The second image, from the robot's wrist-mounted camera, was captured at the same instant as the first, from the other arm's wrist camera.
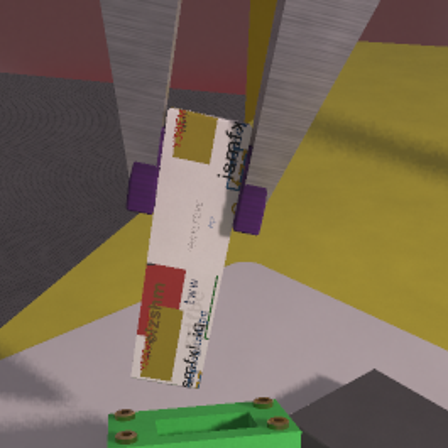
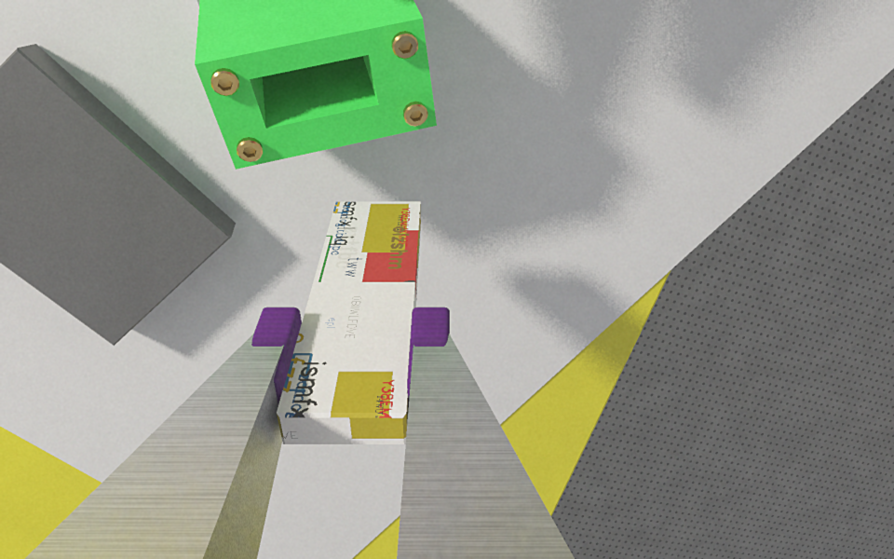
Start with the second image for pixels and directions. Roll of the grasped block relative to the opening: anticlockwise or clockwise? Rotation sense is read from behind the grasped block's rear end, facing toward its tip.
clockwise

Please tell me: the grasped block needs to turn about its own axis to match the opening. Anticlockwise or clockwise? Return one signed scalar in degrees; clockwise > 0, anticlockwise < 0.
-7.1

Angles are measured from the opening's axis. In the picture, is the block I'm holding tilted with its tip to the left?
No

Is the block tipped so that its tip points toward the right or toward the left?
Its tip points toward the right.

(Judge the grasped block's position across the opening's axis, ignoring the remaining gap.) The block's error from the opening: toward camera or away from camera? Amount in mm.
Away from camera, 40.1 mm.

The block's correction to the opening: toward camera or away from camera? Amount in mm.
Toward camera, 40.1 mm.

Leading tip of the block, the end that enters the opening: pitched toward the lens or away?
Away

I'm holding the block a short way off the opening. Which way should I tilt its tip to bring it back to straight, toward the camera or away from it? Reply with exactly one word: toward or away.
toward
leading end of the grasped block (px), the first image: (165, 379)
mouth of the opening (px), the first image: (205, 423)
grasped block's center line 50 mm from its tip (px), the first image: (189, 239)
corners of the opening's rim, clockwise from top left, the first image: (155, 420), (248, 411), (258, 427), (158, 436)
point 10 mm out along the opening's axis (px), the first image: (204, 392)
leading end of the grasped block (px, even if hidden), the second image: (379, 213)
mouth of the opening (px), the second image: (316, 92)
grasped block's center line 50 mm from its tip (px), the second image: (361, 318)
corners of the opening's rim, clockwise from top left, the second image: (249, 79), (368, 54), (378, 104), (266, 128)
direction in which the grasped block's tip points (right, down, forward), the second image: [0.00, -0.57, 0.82]
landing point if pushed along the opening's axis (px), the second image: (377, 207)
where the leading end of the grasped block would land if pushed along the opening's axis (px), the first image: (165, 388)
